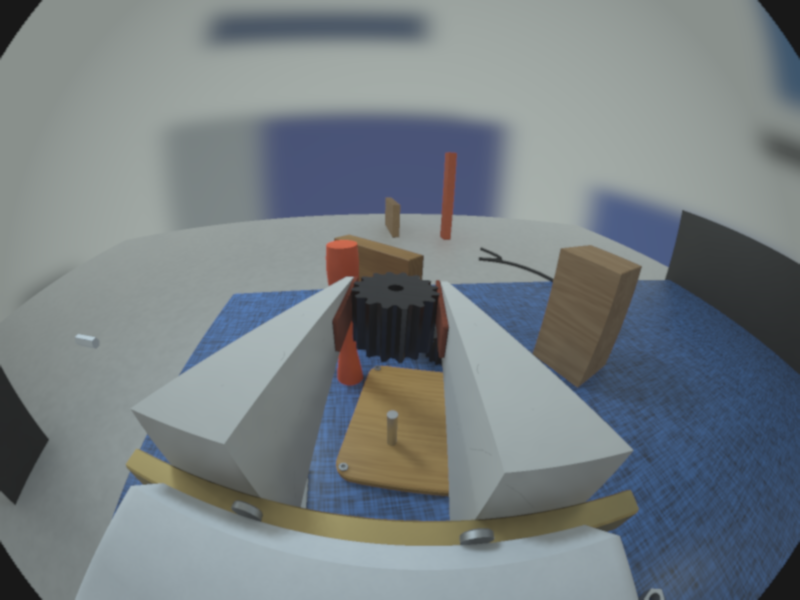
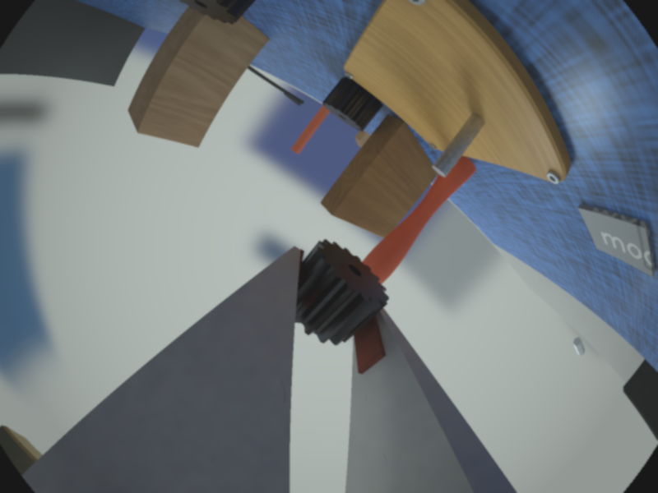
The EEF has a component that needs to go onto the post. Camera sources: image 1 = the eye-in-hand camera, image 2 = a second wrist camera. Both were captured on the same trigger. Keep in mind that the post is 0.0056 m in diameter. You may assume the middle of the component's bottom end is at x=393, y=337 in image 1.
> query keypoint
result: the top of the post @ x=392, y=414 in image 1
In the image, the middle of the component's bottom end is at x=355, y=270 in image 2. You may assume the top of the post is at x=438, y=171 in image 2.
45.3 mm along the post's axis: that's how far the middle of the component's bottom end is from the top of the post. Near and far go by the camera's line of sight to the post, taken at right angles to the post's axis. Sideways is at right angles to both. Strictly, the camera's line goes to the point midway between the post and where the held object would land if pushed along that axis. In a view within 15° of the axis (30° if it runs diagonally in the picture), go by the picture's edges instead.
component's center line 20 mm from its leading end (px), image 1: x=395, y=295
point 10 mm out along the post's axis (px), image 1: x=392, y=401
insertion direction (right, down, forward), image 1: [-0.03, 0.89, 0.45]
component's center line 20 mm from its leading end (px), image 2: x=322, y=305
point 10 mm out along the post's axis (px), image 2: x=420, y=194
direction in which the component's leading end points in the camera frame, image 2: [0.60, -0.73, -0.31]
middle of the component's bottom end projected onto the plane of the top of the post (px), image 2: x=436, y=171
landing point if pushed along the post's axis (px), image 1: x=391, y=409
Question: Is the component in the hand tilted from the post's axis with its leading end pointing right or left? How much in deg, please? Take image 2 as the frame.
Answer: right, 1 degree
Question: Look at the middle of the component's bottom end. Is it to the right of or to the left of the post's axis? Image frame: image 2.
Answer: left
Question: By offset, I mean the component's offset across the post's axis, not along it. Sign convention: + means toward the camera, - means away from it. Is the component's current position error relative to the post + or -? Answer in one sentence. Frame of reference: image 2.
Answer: The error is -.
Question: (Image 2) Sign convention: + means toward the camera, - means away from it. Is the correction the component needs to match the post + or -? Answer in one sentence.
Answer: The correction is +.
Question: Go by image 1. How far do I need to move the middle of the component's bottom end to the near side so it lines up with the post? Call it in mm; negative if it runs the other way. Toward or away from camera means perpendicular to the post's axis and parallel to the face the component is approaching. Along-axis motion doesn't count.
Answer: 3.4
